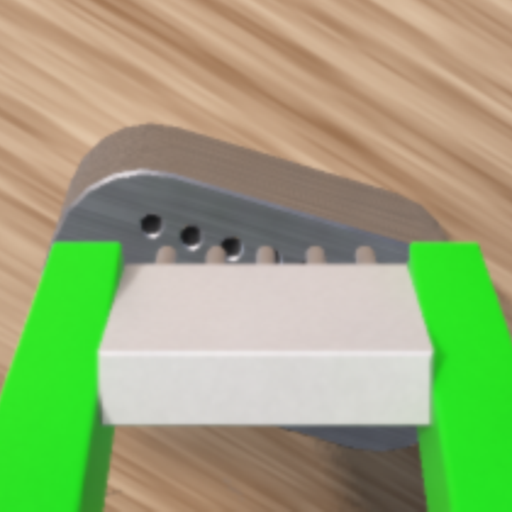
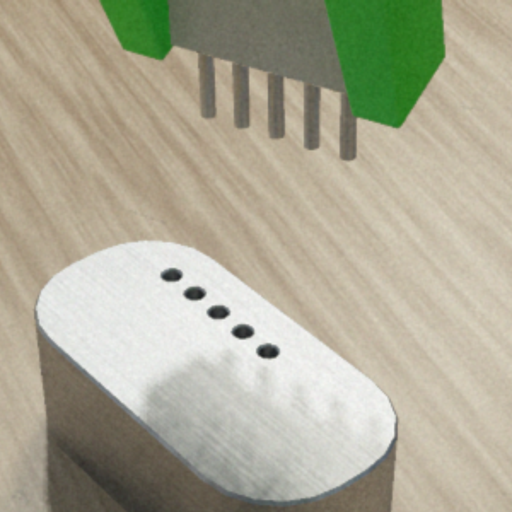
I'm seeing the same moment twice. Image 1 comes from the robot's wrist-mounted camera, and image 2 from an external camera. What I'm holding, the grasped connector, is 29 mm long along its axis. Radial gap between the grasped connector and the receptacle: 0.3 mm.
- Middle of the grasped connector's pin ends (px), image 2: (276, 135)
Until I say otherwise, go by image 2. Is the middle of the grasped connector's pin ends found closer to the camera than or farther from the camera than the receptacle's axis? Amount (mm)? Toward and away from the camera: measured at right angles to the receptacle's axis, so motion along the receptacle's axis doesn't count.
Farther, 6 mm
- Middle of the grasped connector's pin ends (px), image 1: (265, 255)
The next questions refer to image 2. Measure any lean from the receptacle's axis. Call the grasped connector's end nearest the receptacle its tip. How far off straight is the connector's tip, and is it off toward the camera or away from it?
3°, toward the camera
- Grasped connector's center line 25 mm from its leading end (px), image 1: (265, 366)
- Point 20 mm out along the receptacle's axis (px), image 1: (234, 322)
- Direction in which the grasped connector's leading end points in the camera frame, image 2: [0.04, 0.77, 0.64]
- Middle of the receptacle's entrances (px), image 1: (230, 248)
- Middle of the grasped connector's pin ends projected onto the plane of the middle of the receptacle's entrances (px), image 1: (256, 177)
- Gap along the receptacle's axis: 24 mm
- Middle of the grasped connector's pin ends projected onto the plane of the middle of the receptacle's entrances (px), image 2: (274, 284)
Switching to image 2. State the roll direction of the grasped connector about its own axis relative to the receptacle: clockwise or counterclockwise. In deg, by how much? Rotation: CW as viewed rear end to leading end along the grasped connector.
Counterclockwise, 18 deg
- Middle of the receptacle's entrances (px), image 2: (218, 312)
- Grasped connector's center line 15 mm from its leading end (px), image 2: (275, 23)
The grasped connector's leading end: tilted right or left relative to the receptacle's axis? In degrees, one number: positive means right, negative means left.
1
